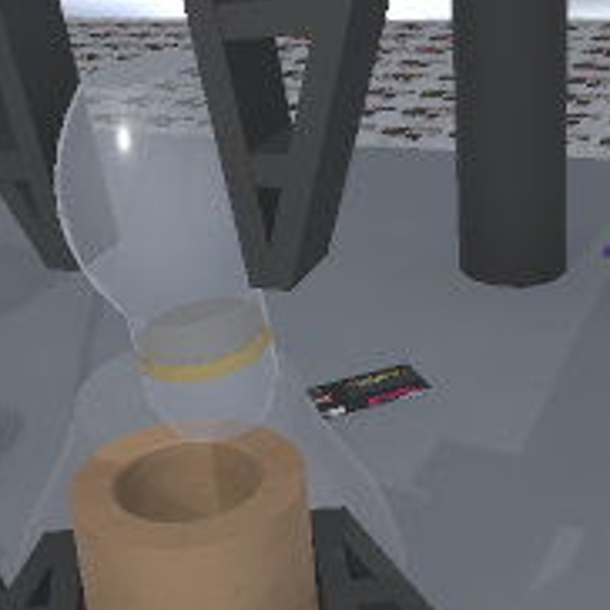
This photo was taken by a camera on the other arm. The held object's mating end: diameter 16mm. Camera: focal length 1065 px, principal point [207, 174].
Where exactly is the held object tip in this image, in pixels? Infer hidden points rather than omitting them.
[220, 412]
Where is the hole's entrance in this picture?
[187, 477]
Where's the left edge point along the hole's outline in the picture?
[113, 486]
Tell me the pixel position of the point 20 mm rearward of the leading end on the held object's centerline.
[184, 265]
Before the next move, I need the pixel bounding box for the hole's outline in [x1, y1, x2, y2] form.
[113, 439, 260, 520]
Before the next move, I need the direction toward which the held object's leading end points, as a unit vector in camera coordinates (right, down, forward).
[0.21, 0.92, 0.33]
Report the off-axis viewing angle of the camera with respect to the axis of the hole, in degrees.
59°
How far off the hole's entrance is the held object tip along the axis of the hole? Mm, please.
8.3 mm
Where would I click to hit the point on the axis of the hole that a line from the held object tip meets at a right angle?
[179, 417]
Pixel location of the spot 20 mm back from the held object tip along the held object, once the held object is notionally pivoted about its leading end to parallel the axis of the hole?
[203, 258]
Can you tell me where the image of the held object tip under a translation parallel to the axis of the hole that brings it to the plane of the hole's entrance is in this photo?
[227, 473]
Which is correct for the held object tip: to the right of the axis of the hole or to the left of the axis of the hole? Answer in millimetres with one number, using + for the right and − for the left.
+5.0
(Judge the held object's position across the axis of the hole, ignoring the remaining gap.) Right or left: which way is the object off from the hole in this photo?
It's off to the right.
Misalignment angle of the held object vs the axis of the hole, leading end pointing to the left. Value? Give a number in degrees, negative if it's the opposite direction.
-6
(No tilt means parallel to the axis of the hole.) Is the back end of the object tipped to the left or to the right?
left
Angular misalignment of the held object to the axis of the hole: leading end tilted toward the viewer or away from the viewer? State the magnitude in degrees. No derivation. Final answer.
away, 3°
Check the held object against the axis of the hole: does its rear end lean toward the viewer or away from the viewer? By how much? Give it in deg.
toward, 3°
